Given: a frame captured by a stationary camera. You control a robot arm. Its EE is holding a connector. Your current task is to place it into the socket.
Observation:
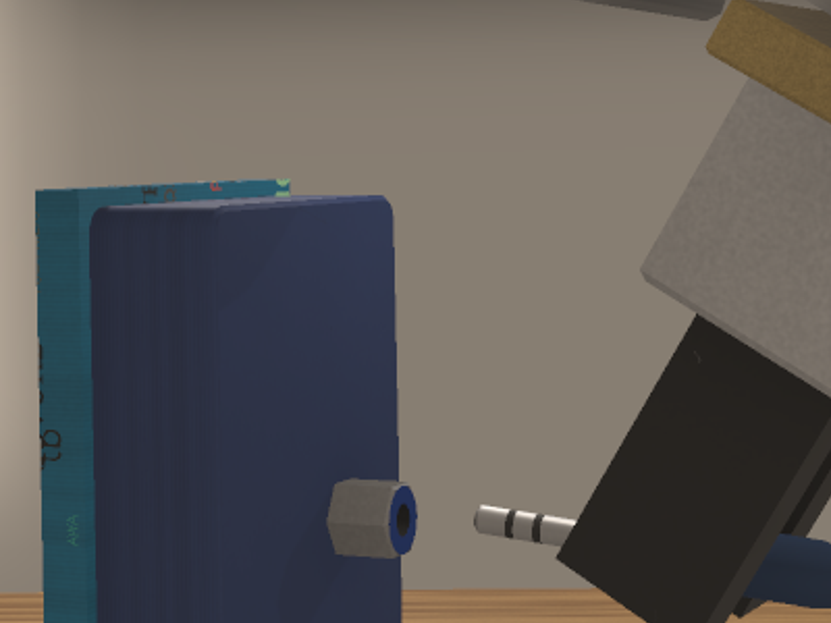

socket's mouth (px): (403, 520)
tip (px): (477, 518)
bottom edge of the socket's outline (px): (402, 536)
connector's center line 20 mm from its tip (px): (633, 544)
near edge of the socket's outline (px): (396, 519)
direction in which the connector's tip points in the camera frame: [-0.89, -0.08, 0.46]

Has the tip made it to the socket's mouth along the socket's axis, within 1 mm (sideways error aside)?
no
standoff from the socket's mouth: 8.8 mm
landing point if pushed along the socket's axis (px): (412, 514)
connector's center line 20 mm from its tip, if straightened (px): (632, 528)

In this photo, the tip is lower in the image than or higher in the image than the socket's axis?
higher

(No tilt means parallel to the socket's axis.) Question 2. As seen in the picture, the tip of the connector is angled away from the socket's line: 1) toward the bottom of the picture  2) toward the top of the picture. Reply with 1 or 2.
2

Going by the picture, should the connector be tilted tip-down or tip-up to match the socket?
tip-down

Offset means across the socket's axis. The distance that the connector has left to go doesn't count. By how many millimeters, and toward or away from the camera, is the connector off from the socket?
2.8 mm away from the camera.

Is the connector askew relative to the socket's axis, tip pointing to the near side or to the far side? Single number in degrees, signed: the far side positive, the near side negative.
-3.1

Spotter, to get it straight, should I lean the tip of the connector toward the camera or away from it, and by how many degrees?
Away from the camera, 3.1°
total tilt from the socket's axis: 6.3°
